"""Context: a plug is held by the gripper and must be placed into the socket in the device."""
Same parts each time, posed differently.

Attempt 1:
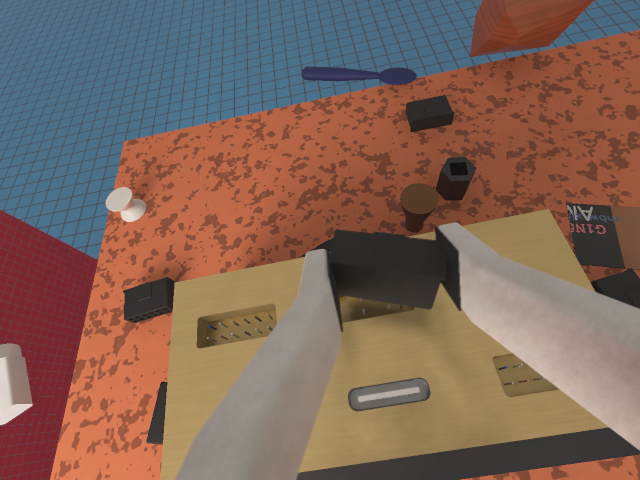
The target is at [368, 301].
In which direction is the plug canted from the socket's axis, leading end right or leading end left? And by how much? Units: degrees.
0.6° left

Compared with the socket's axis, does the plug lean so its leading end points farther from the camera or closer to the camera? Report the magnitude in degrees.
10.0° closer

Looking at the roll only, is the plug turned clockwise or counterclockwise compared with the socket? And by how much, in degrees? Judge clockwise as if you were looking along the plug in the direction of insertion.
20.5° clockwise

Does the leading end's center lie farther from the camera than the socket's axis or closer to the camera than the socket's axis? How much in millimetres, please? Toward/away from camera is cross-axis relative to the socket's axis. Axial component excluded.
2 mm farther

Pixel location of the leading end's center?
[384, 286]

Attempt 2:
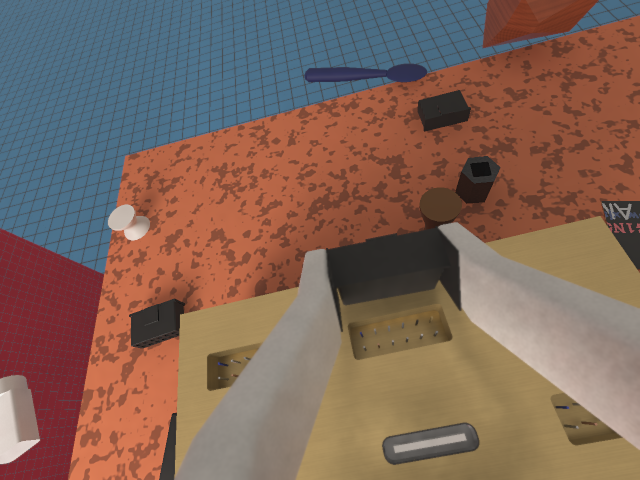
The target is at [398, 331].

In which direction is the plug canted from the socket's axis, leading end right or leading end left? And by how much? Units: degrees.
2.3° left

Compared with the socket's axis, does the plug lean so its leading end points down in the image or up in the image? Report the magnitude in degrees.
0.3° down

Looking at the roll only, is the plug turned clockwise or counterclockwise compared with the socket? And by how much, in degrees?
1.7° clockwise

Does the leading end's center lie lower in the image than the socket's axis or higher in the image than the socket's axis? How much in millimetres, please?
20 mm higher

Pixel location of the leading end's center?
[385, 281]

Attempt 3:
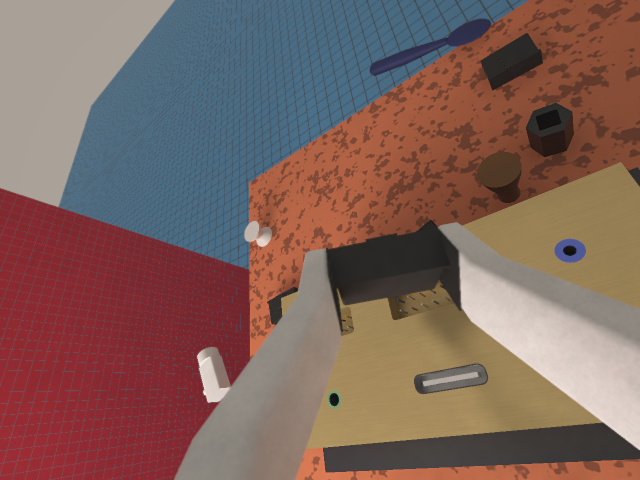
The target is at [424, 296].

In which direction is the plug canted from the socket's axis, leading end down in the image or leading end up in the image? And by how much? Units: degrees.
18.2° down

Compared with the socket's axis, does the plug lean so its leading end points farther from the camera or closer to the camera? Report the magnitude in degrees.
22.0° farther

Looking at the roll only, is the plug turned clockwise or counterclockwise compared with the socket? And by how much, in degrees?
0.5° counterclockwise

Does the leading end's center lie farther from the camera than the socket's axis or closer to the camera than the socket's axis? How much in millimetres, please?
2 mm farther

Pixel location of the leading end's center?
[385, 281]

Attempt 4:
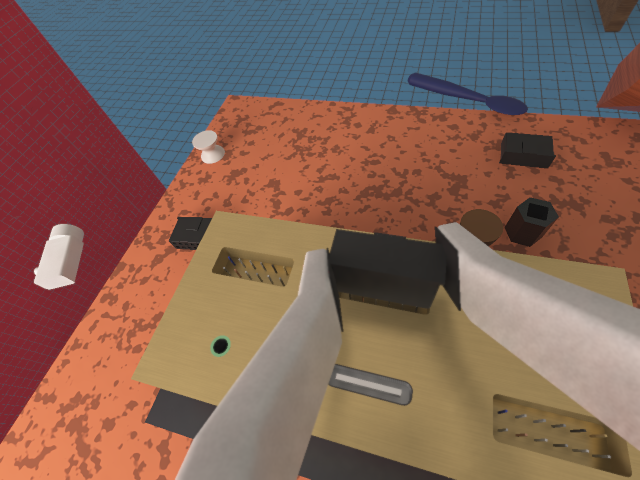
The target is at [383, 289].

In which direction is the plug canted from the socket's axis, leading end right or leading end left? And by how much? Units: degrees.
0.1° left

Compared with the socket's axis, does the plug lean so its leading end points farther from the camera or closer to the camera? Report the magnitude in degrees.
0.0°

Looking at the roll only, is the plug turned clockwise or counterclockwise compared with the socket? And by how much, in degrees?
0.0°

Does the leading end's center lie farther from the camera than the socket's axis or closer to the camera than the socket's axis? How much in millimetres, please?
0 mm

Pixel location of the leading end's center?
[384, 284]
